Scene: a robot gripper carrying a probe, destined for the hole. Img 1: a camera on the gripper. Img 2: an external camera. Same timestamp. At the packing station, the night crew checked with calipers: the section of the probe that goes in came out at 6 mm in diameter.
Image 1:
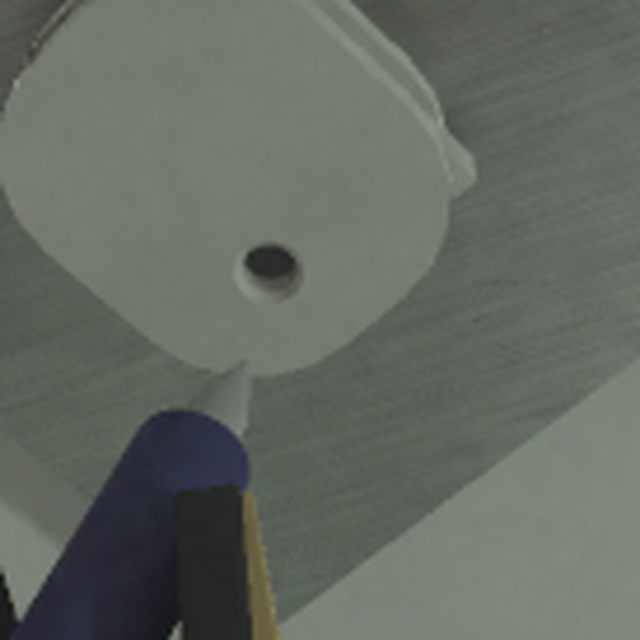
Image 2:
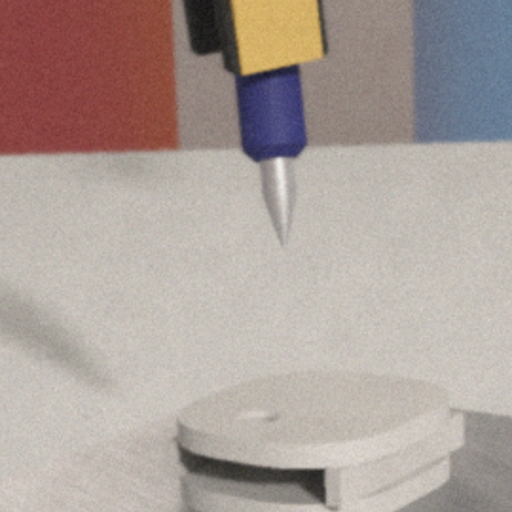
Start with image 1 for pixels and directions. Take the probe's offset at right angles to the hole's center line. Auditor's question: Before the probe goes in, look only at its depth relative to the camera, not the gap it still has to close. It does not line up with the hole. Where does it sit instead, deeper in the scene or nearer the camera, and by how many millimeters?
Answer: Nearer the camera, 5.8 mm
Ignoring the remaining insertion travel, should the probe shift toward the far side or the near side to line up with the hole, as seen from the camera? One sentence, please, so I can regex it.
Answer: It should shift toward the far side.
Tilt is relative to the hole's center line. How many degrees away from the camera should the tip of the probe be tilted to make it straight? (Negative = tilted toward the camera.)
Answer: 3.3°
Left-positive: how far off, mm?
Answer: 1.3 mm
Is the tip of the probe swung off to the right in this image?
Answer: Yes.
